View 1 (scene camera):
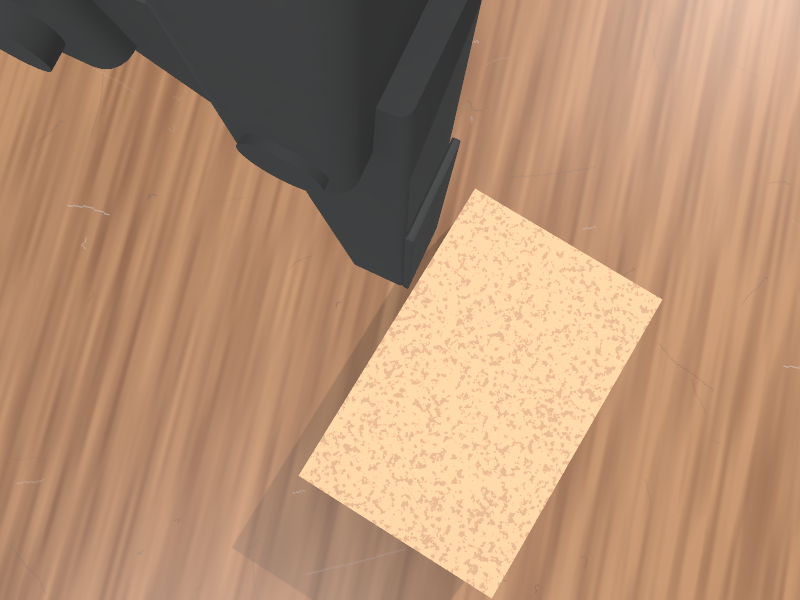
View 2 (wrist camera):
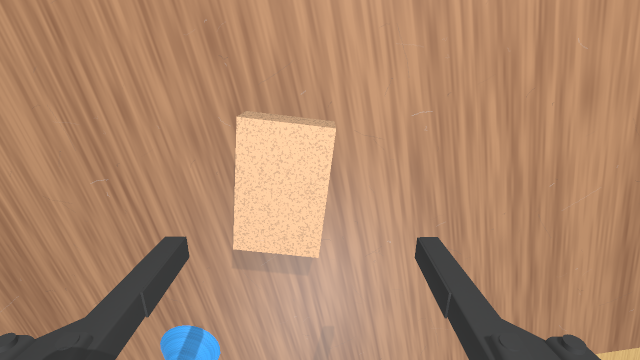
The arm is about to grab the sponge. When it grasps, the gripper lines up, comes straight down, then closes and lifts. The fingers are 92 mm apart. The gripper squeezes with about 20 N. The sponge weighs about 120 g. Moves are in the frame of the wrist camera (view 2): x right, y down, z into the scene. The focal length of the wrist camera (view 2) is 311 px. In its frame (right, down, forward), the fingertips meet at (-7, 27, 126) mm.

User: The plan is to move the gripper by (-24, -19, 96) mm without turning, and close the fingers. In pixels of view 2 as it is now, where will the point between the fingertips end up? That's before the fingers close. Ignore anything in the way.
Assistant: (276, 191)

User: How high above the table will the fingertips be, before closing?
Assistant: 14 mm

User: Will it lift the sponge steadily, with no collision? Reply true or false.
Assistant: true

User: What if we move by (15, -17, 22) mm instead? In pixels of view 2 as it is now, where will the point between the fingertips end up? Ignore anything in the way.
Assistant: (337, 201)

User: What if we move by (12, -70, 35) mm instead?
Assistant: (329, 97)

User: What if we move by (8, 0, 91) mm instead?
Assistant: (321, 218)
